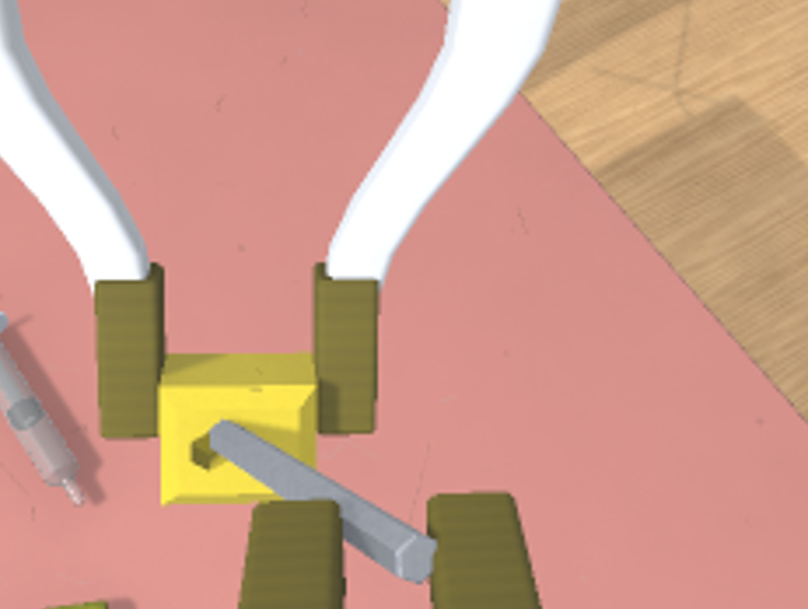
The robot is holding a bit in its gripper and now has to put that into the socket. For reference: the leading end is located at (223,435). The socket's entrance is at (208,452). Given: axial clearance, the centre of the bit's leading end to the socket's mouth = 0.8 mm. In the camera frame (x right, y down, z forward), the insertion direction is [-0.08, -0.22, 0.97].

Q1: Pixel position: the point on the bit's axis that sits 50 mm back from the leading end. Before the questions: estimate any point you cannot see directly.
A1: (396,546)

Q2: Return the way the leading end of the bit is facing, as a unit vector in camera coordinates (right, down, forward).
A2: [-0.40, -0.05, 0.91]

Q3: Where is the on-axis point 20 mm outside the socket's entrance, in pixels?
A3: (201,521)

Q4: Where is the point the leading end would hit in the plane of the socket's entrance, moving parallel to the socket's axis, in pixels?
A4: (224,433)

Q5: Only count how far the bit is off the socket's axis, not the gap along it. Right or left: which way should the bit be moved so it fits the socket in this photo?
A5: left

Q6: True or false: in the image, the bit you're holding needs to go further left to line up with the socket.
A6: True

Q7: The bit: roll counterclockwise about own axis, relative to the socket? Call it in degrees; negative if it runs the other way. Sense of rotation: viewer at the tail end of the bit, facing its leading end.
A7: 4

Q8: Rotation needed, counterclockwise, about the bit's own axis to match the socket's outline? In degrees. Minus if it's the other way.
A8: -4

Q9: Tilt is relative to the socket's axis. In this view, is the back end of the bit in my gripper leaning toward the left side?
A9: No

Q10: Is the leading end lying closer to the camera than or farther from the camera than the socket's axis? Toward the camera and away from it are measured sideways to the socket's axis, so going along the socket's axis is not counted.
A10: Closer

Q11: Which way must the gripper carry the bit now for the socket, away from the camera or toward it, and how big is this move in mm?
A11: Away from the camera, 3 mm.

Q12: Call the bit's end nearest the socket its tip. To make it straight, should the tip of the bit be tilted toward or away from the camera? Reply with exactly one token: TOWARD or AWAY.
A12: TOWARD
